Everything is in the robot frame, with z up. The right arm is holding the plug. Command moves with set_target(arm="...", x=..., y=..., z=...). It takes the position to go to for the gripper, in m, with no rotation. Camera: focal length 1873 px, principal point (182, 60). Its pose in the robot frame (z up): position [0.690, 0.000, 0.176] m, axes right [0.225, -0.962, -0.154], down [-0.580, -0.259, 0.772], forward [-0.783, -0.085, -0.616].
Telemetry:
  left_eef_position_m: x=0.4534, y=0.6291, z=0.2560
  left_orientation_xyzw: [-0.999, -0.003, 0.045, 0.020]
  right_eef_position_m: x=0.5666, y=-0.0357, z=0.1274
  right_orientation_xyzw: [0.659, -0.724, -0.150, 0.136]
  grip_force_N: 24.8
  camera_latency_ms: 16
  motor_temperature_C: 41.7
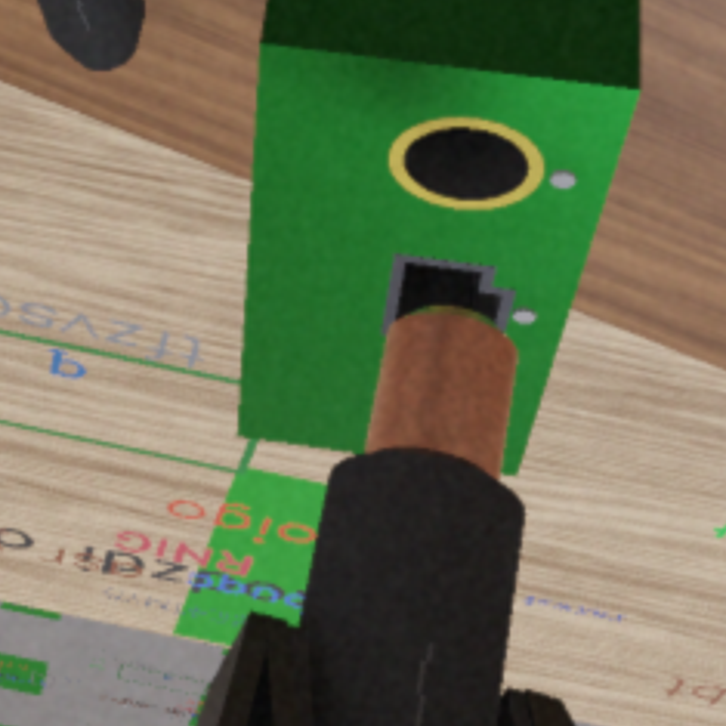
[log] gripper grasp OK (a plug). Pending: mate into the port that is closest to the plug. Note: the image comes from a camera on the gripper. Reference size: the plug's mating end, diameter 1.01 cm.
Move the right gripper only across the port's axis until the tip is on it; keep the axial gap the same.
set_target(arm="right", x=0.5666, y=-0.0356, z=0.1274)
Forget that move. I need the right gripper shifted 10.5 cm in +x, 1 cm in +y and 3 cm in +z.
set_target(arm="right", x=0.6716, y=-0.0257, z=0.1574)
